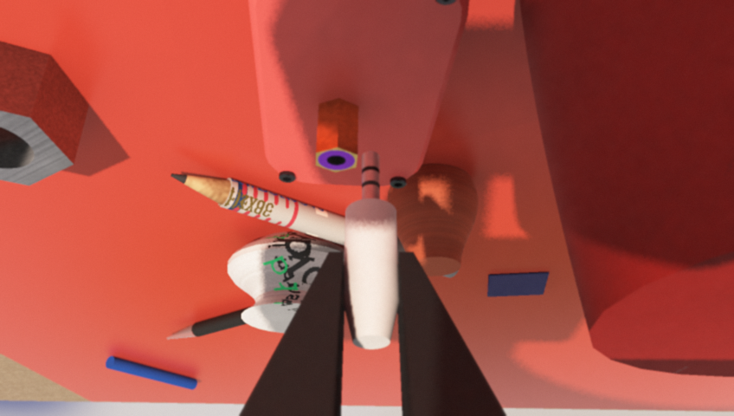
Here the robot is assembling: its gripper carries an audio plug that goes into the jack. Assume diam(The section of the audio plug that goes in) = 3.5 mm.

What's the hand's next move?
Swing the audio plug's back end 6 deg further from the camera, pivoting on its tip. Move the audio plug 0.71 cm to the left and 0.78 cm further from the camera. Then guide it straight in.

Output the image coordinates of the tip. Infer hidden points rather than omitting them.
(370, 154)

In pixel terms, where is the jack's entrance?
(336, 160)

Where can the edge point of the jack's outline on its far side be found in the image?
(336, 165)

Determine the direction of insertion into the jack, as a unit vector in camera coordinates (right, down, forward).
[0.01, -0.89, 0.46]

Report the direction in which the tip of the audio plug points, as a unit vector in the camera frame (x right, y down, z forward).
[0.00, -0.84, 0.55]

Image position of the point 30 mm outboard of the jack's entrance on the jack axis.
(331, 292)

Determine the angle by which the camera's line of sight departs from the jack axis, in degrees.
58

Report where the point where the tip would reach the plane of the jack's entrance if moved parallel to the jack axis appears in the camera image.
(370, 141)
